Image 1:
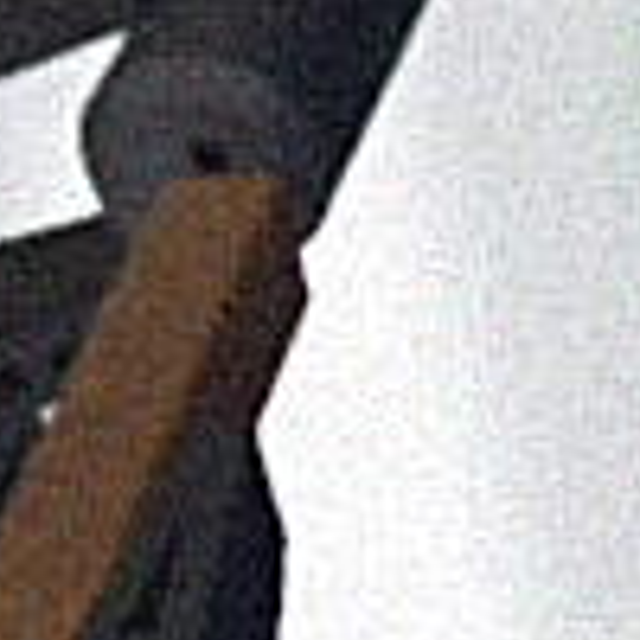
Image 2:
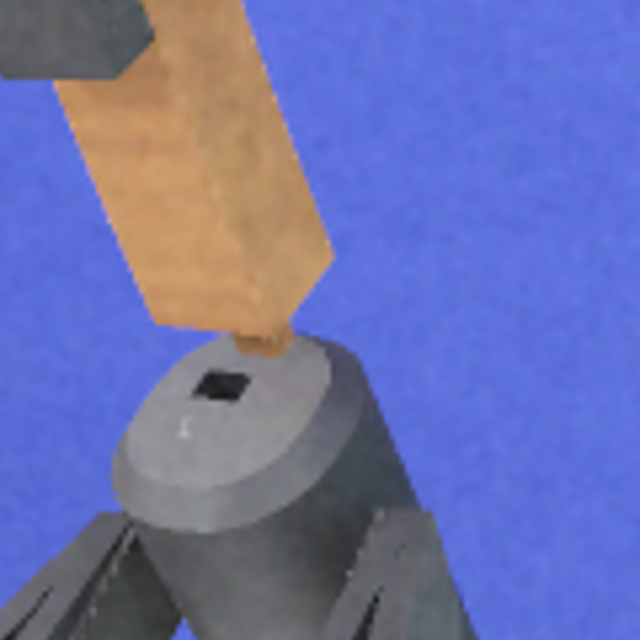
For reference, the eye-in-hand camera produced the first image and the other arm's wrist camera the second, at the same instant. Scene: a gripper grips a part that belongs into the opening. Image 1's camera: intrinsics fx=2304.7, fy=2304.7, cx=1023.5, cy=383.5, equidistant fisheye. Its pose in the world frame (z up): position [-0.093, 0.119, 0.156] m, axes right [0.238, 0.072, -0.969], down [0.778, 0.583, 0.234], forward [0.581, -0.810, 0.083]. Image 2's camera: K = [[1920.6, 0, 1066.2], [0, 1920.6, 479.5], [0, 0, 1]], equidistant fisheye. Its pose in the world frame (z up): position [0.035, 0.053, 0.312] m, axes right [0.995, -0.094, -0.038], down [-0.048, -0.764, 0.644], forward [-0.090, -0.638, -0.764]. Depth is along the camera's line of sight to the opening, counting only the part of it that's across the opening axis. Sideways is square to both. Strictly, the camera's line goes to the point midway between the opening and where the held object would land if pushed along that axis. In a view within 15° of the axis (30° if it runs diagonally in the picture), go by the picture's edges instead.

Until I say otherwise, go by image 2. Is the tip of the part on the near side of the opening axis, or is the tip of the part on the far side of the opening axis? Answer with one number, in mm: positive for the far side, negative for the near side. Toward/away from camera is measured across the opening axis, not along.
0.7

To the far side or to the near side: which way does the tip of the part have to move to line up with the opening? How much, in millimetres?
0.7 mm to the near side

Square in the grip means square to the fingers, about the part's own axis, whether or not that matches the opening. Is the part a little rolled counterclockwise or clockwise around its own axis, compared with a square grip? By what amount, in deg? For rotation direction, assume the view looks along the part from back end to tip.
Can't tell exactly from this view: probably between 26° clockwise and 11° counterclockwise. A closer look or another angle would help.

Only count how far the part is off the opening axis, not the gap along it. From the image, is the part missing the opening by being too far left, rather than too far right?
No

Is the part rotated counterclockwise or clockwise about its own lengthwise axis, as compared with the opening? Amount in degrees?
Hard to tell from this view: probably between 7° clockwise and 31° counterclockwise. A closer look or another angle would help.

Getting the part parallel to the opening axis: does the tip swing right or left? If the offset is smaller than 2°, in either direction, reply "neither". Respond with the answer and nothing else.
neither
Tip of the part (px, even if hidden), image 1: [260, 199]
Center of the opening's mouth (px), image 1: [210, 166]
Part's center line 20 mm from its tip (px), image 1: [174, 388]
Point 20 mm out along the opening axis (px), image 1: [113, 353]
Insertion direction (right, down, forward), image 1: [0.03, -0.64, 0.77]
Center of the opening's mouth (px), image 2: [222, 385]
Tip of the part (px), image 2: [267, 345]
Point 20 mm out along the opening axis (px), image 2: [115, 149]
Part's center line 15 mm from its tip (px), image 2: [194, 166]
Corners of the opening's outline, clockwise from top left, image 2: [208, 369], [254, 376], [235, 402], [189, 395]
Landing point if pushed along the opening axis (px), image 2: [271, 355]
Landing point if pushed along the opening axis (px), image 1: [264, 191]
